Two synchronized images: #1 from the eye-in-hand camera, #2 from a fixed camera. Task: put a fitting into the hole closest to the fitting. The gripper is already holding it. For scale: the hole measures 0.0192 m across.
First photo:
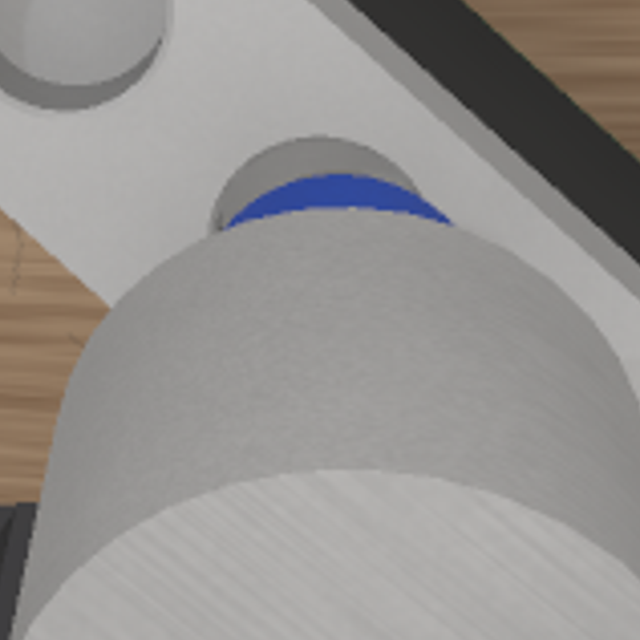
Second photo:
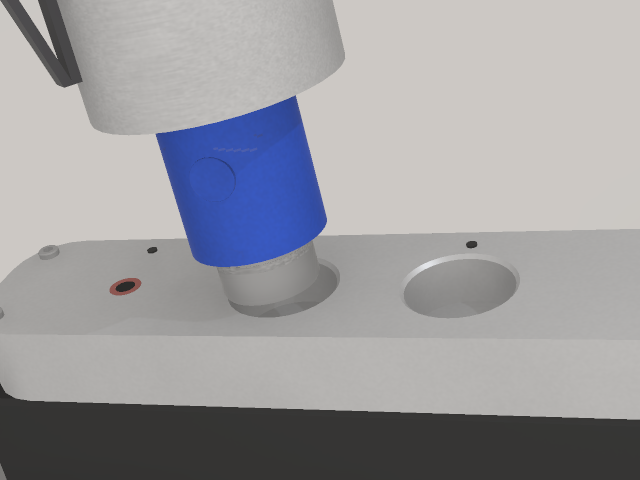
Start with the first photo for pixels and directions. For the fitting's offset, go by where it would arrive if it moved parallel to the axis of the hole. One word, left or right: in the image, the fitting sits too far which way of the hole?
right
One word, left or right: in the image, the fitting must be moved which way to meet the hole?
left
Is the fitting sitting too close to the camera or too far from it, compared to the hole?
Too far
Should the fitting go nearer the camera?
Yes
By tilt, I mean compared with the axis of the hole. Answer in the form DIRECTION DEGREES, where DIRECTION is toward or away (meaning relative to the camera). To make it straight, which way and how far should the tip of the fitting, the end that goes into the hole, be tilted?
away 6
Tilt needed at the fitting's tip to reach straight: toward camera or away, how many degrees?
Away, 6°
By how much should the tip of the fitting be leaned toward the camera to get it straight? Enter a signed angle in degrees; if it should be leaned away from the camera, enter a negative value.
-6°
